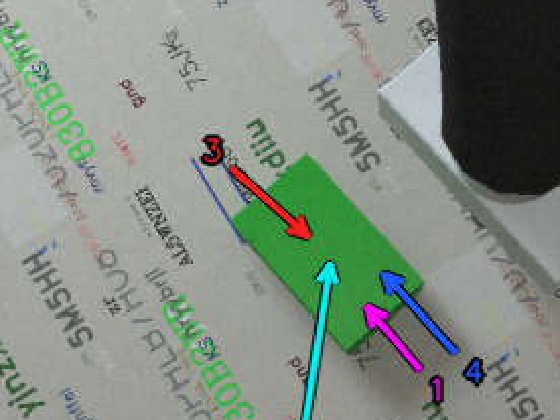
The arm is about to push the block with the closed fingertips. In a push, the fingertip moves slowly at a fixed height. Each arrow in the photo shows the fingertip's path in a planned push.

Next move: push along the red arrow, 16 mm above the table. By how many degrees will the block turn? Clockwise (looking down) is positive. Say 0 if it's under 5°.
0
